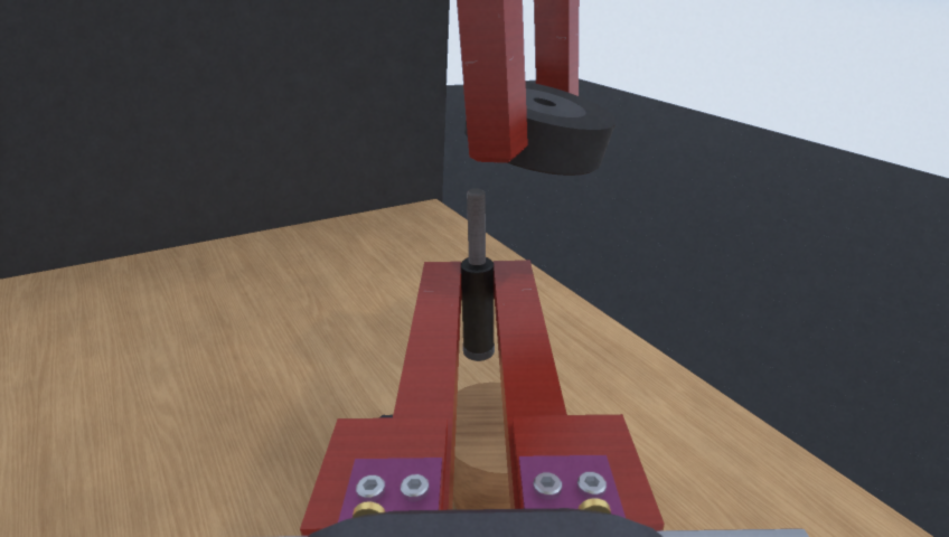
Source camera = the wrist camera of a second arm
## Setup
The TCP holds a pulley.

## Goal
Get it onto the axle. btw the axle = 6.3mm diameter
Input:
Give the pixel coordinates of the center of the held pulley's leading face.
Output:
[532, 146]
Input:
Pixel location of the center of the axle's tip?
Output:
[475, 190]
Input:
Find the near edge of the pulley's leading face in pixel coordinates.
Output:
[535, 172]
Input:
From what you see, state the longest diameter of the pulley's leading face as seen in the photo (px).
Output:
140 px
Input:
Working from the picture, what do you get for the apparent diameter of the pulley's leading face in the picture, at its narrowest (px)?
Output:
45 px
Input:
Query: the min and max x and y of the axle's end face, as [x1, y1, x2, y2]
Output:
[468, 188, 483, 193]
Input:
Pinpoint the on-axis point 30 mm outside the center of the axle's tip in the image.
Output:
[474, 100]
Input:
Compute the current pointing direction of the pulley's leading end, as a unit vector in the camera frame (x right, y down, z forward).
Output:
[-0.21, 0.83, 0.53]
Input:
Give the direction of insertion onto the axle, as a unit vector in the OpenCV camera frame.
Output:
[0.02, 0.87, 0.50]
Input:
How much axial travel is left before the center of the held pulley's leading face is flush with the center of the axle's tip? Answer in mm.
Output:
14.5 mm
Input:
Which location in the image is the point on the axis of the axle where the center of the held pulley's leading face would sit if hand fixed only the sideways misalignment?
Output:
[475, 149]
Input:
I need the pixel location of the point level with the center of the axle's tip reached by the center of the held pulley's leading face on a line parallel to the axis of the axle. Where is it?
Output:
[530, 187]
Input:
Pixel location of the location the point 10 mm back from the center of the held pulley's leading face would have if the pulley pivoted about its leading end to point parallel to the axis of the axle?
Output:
[533, 115]
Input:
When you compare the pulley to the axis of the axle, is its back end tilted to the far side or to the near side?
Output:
Near side
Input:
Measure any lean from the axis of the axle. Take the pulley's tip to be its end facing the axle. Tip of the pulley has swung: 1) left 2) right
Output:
1
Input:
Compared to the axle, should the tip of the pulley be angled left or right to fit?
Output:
Right.
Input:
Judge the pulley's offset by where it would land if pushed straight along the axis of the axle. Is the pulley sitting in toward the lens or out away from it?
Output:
out
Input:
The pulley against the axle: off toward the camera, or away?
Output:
away
